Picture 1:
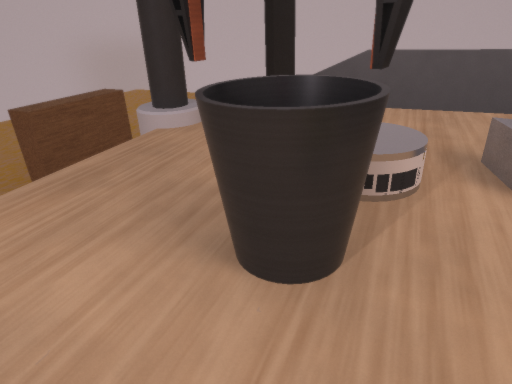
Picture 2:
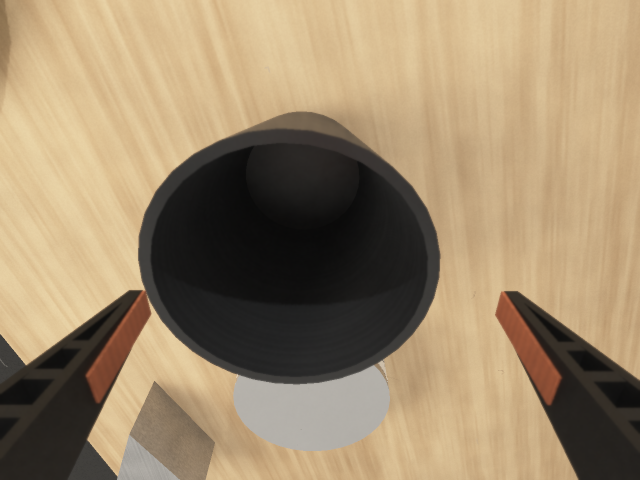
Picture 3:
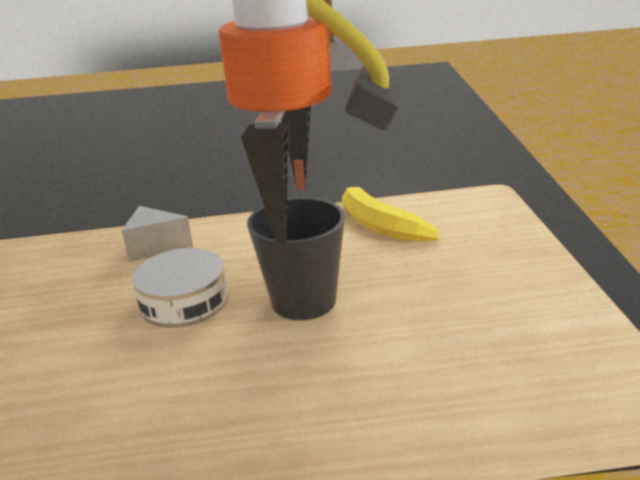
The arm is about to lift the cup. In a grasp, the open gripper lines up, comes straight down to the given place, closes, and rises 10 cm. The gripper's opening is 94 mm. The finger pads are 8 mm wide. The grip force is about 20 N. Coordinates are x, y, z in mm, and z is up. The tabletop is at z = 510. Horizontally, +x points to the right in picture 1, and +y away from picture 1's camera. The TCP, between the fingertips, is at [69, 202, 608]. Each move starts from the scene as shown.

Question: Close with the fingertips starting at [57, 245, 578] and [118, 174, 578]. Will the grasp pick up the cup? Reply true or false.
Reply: true

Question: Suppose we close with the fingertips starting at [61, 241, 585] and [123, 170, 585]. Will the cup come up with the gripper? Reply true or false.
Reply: true

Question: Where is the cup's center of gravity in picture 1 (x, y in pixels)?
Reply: [289, 182]
